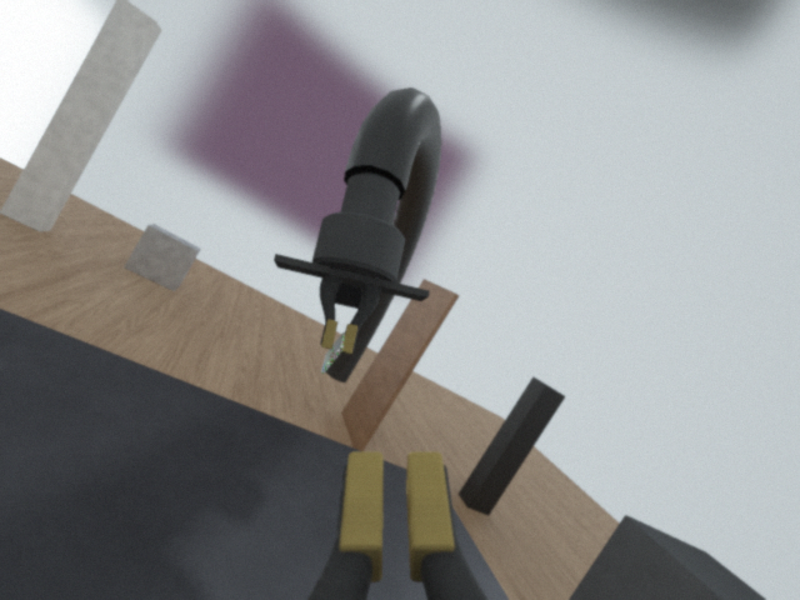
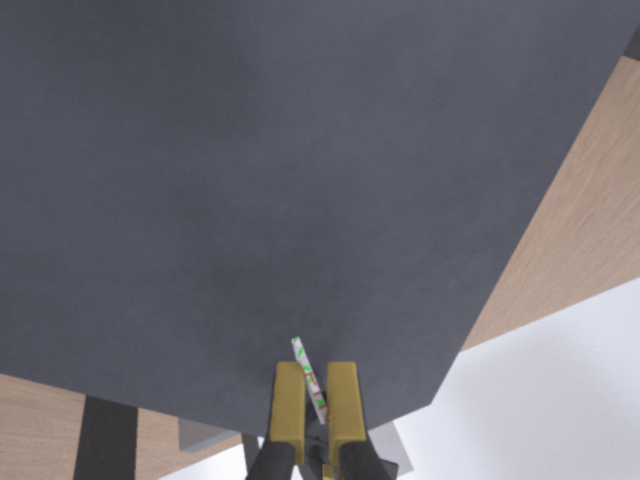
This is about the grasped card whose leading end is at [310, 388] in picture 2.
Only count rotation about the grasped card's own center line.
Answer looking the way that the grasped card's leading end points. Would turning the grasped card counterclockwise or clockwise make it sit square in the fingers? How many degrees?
23.1° clockwise
